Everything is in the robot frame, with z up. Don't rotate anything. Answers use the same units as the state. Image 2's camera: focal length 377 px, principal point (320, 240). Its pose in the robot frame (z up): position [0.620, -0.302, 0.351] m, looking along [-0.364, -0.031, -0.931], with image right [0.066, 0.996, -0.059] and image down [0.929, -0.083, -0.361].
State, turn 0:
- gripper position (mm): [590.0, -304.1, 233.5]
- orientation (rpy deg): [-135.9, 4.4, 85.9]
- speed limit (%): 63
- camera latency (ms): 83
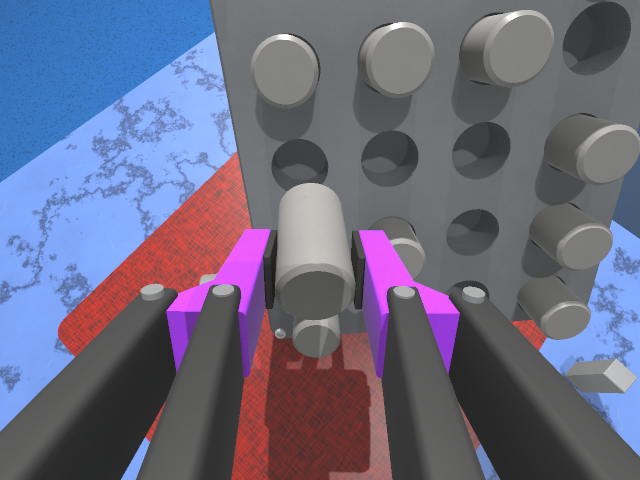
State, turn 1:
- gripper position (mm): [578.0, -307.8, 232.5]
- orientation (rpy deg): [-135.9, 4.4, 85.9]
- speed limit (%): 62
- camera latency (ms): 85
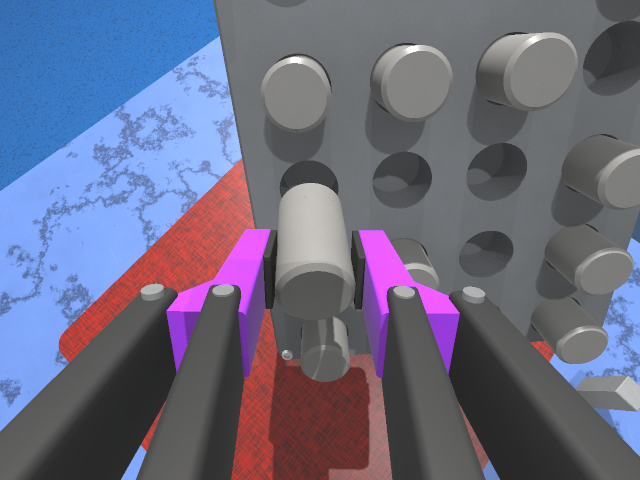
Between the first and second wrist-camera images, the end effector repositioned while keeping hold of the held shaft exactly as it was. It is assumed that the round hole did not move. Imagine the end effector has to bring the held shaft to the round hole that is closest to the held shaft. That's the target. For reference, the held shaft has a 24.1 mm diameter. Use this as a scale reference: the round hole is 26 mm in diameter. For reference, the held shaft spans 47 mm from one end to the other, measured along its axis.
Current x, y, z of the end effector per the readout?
[578.0, -307.8, 232.5]
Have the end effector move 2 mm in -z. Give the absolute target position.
[578.0, -307.8, 230.5]
